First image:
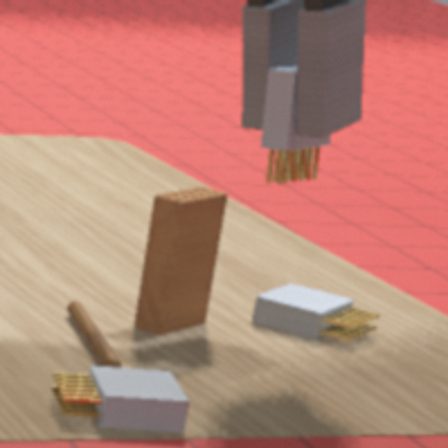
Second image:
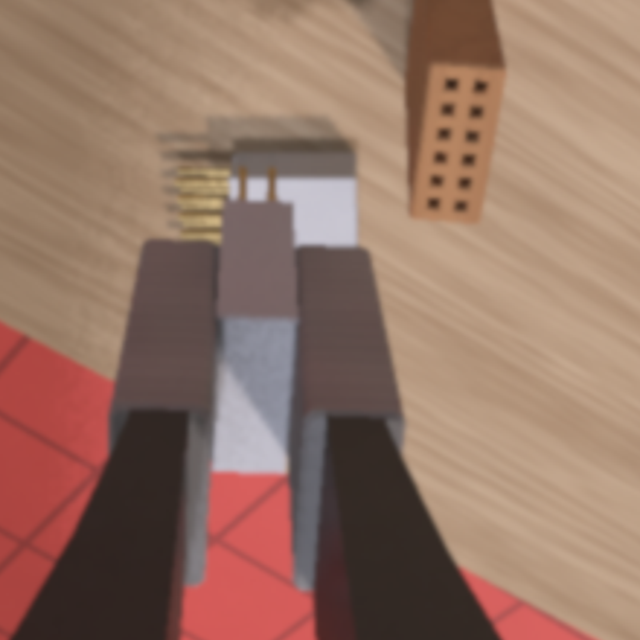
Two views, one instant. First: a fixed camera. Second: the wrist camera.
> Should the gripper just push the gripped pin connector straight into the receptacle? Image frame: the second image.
Not yet. Swing the gripped pin connector's rear end 5° to the left, pivoting on its tip. Shift the gripped pin connector 25 mm to the right and 8 mm nearer to the camera. Then slide it straight in.
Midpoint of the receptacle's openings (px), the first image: [191, 193]
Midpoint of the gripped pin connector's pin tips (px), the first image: [291, 181]
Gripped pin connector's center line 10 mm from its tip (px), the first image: [295, 143]
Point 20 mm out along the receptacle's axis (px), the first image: [203, 121]
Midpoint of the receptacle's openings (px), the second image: [456, 147]
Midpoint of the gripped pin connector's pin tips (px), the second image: [254, 229]
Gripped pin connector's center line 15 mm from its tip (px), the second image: [253, 307]
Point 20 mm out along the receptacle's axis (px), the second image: [466, 240]
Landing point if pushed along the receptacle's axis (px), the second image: [260, 194]
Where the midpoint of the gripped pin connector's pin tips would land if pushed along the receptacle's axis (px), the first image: [286, 209]
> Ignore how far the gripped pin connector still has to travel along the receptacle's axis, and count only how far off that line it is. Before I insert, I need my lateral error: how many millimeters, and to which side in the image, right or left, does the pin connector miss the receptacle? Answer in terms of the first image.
26 mm, right
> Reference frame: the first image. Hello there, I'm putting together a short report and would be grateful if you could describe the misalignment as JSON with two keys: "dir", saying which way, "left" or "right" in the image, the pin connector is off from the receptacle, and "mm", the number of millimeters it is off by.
{"dir": "right", "mm": 26}
